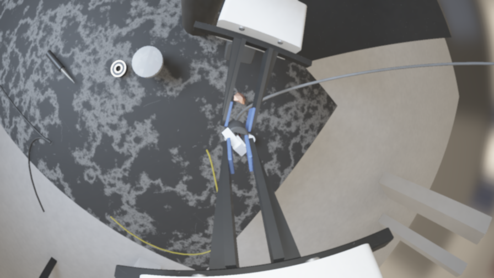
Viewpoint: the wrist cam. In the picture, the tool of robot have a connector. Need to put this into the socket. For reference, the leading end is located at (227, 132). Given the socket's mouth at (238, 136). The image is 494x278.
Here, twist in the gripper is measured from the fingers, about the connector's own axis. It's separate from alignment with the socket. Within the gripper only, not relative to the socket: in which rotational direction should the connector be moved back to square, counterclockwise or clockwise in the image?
Clockwise
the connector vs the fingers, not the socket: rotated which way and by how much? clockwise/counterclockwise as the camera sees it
counterclockwise, 26°
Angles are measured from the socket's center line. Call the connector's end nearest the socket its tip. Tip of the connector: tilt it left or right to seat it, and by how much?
Right by 17°
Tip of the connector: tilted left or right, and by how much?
Left by 17°
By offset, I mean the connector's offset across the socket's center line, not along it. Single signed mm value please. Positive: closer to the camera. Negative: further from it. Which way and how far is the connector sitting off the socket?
10.9
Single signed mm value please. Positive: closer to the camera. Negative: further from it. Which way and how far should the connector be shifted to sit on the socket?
-10.9
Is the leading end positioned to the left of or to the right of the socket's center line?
left
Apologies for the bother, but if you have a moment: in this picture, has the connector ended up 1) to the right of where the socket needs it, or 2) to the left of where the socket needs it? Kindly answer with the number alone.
2
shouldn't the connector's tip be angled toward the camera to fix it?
no
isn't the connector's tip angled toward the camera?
yes
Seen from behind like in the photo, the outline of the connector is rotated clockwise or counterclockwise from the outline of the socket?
clockwise
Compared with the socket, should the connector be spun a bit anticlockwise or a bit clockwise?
anticlockwise
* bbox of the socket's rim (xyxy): [232, 131, 245, 141]
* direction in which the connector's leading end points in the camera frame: [-0.51, -0.58, 0.63]
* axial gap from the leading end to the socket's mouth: 13.5 mm
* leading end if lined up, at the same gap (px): (241, 144)
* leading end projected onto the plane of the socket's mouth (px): (226, 125)
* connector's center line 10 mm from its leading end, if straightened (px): (229, 139)
